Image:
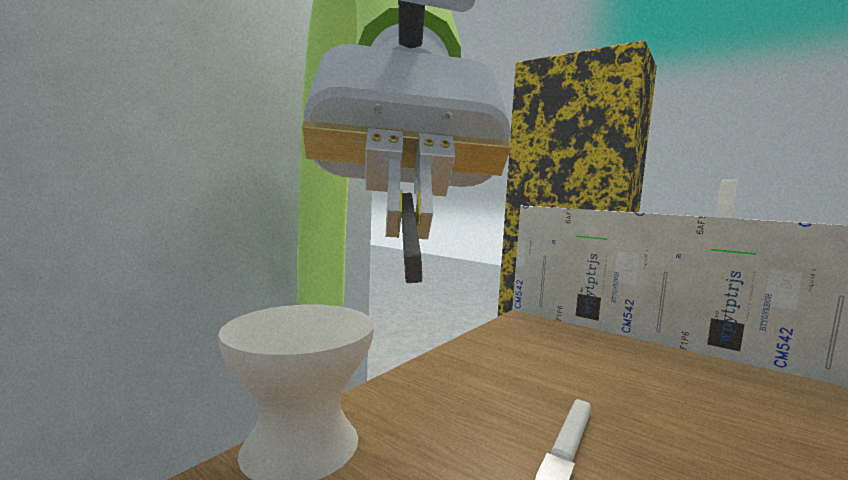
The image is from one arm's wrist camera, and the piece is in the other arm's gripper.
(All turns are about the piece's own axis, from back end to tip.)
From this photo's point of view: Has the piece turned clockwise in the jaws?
no

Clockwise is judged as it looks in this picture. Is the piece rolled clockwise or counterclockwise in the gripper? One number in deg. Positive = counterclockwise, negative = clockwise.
8

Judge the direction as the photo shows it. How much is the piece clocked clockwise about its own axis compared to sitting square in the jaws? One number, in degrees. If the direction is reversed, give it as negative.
-8

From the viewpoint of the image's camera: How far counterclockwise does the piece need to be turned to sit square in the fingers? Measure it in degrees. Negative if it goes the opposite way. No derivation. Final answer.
-8
